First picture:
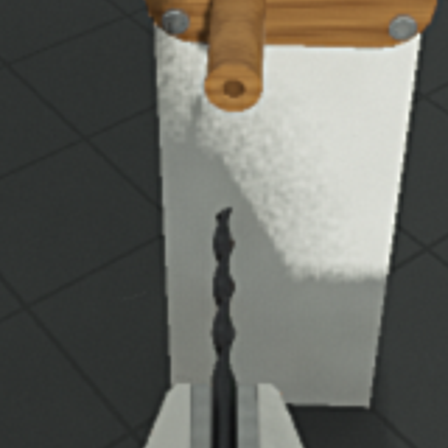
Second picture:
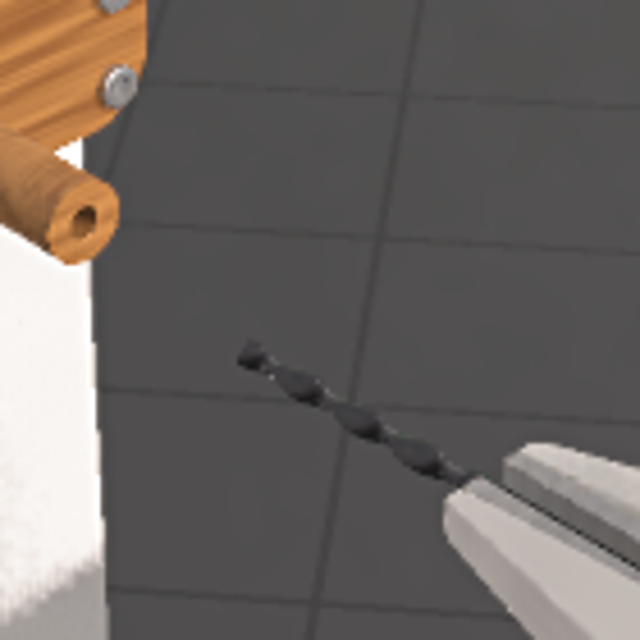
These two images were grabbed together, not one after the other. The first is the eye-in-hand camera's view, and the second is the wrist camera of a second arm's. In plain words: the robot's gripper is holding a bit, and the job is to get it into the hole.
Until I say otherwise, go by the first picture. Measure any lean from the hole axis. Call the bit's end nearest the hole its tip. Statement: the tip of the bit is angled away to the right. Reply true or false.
false
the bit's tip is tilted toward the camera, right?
yes
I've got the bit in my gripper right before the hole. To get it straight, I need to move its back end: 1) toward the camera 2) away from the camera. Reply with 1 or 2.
1
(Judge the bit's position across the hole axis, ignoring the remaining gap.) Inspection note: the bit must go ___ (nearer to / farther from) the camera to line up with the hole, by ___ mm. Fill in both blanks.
Nearer to, 3 mm
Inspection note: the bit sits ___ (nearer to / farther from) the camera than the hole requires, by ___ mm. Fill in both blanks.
Farther from, 3 mm
